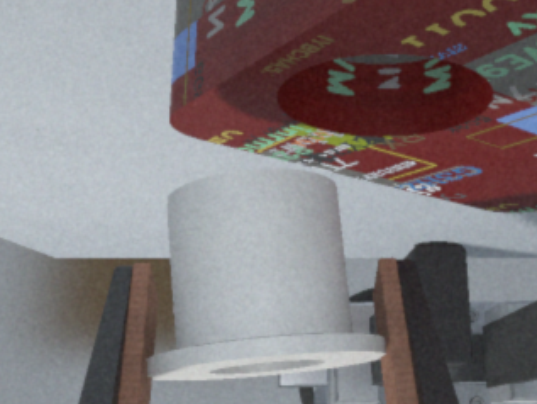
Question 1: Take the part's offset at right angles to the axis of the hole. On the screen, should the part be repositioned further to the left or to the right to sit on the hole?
It should be repositioned further to the right.
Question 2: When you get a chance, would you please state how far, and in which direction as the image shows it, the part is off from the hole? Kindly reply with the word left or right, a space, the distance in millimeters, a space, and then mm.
left 16.3 mm
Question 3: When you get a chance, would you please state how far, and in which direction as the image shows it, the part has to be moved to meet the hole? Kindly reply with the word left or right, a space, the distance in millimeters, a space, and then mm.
right 16.3 mm
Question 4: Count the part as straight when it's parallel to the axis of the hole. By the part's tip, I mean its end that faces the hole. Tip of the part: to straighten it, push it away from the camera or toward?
Toward
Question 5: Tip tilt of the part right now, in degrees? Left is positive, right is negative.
+8°
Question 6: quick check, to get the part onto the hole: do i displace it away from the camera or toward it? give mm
toward the camera, 5.1 mm
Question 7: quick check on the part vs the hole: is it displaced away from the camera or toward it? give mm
away from the camera, 5.1 mm
